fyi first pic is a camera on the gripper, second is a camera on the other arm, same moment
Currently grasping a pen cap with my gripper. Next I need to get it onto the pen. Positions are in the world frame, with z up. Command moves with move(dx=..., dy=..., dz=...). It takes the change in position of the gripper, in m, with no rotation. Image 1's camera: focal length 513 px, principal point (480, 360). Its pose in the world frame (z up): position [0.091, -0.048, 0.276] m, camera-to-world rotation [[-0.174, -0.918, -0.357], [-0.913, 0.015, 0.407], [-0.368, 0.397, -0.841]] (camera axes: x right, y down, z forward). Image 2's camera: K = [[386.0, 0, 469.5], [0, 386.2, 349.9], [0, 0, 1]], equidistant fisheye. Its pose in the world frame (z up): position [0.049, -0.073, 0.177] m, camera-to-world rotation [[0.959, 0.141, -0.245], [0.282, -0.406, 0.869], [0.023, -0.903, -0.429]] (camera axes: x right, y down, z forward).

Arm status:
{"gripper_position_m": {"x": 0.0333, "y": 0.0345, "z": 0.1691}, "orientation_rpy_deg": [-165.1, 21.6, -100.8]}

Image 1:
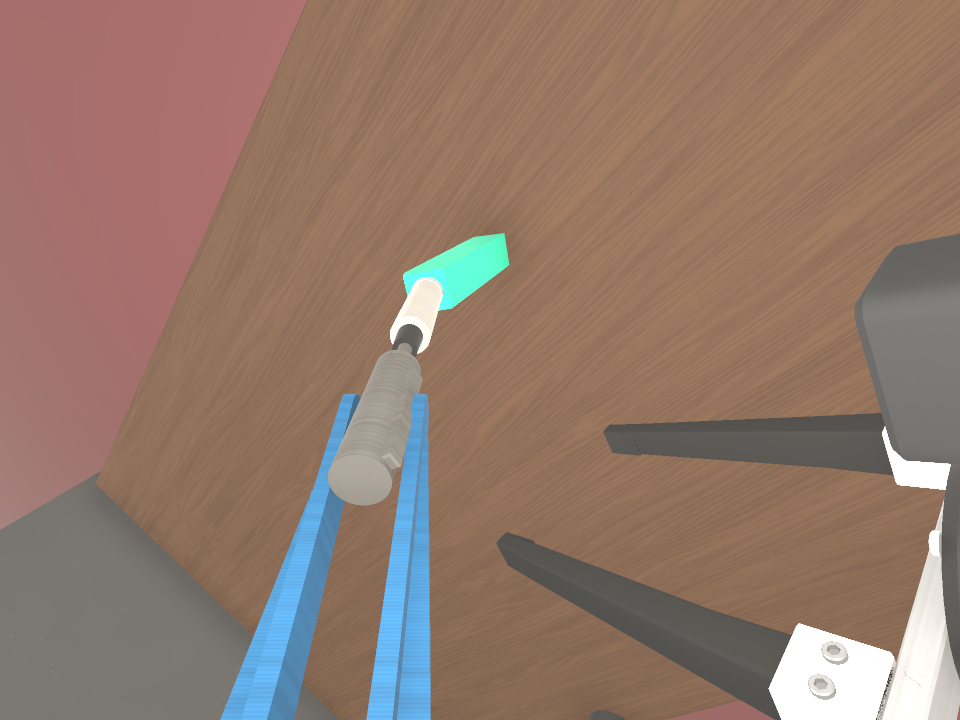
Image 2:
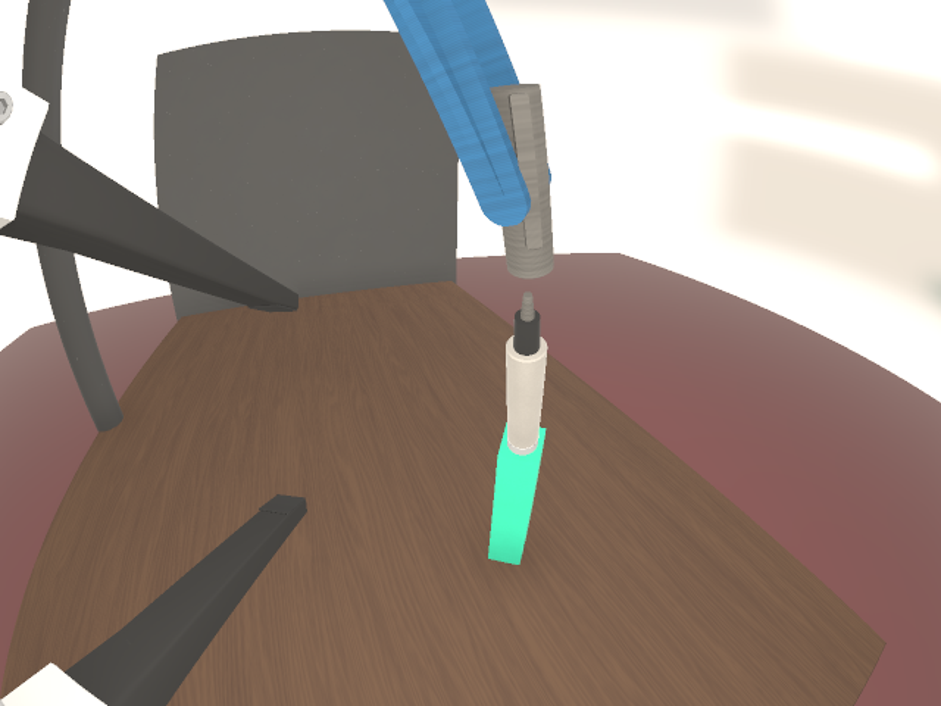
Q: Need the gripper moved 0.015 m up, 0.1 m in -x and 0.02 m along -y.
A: move(dx=-0.1000, dy=-0.0200, dz=0.0150)
